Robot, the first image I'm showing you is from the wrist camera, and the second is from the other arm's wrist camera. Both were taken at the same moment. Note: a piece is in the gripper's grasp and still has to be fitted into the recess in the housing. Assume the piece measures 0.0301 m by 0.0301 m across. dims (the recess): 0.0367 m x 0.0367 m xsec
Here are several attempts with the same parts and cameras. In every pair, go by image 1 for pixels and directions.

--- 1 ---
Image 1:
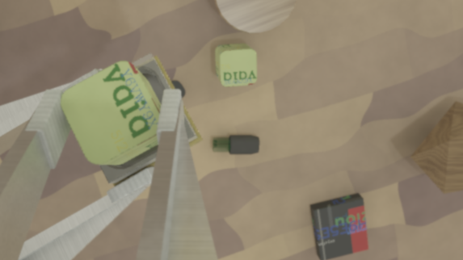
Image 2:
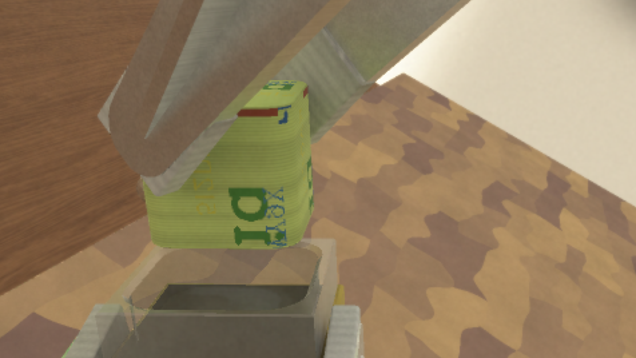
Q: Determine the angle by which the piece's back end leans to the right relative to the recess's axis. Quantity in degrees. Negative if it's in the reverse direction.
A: 0
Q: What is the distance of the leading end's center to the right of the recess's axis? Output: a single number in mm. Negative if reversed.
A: 1.5
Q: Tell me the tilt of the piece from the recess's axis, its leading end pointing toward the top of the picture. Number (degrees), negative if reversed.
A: 0
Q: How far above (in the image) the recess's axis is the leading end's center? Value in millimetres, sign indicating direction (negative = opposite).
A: -2.6
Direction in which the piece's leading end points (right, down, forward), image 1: [0.03, 0.17, 0.98]
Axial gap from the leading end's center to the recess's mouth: 11.1 mm

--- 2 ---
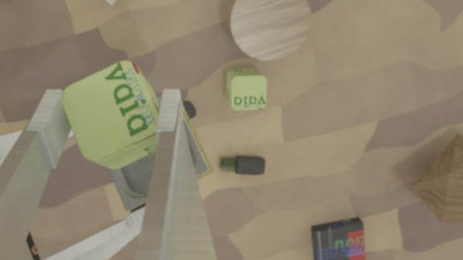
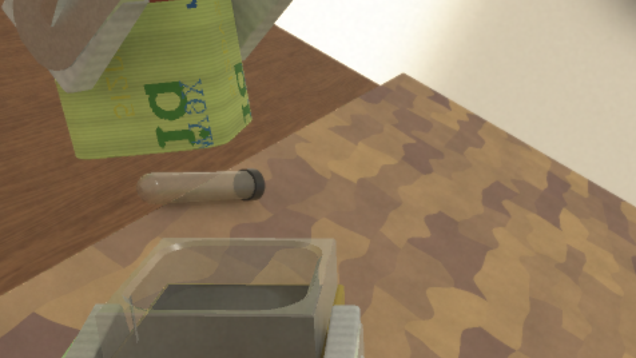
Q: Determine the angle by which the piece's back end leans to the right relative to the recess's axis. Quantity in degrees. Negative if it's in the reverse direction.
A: -1
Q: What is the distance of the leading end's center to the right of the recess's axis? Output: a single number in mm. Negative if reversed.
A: -3.6
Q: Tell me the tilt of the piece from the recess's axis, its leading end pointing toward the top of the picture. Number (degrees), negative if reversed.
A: -5
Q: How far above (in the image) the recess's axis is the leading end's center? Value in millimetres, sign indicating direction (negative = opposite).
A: 8.6
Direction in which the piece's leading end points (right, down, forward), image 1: [0.06, 0.27, 0.96]
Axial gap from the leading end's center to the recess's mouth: 29.3 mm

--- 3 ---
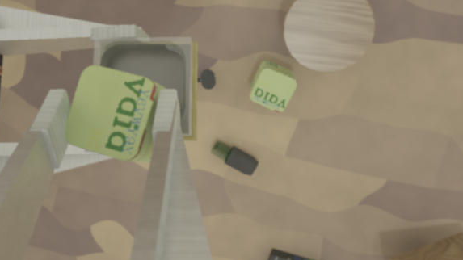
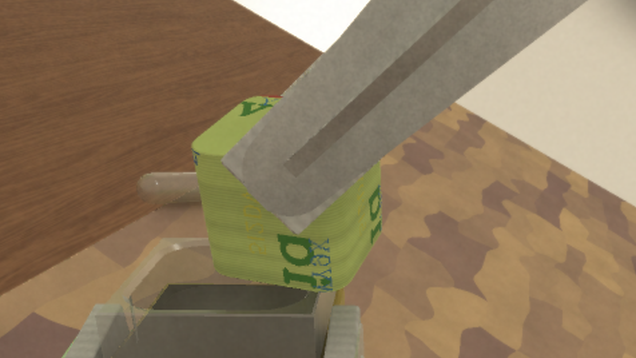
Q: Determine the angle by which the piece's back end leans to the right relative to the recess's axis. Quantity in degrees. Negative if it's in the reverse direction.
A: -11
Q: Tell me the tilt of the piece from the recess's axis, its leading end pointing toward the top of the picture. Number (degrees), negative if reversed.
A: 0
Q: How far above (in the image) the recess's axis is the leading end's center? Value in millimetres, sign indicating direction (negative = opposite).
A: -16.1
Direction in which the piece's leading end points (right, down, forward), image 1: [0.22, 0.18, 0.96]
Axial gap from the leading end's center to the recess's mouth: 5.7 mm
